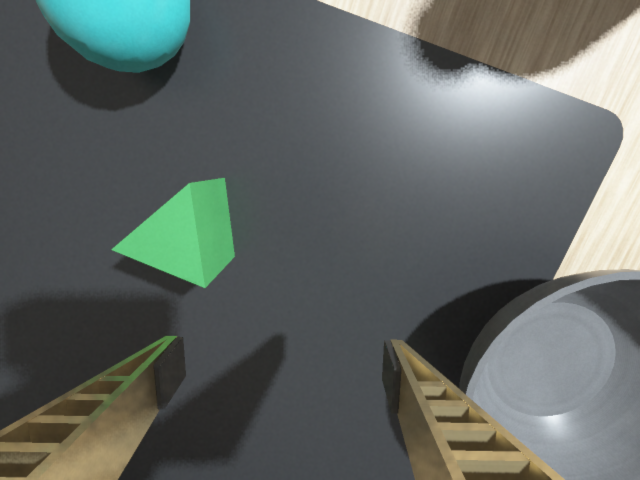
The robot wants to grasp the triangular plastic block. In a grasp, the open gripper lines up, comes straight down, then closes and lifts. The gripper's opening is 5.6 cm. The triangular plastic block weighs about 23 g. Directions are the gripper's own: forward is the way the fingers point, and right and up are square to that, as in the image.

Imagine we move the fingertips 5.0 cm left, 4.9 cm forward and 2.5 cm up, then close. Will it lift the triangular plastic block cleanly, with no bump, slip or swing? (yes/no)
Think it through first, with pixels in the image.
Open fingertips: (103, 233) and (241, 235)
Their height above the table: 2.4 cm
Way in: clear.
The fingers overlap it by 2.0 cm from their tips.
Width at the pads: 3.0 cm
Once gripped, the pads press on it head-on.
Weight: about 23 g
Center of mass: (191, 229), 0.6 cm horizontally from the middle of where it's gripped
The pads can hold that.
Answer: yes
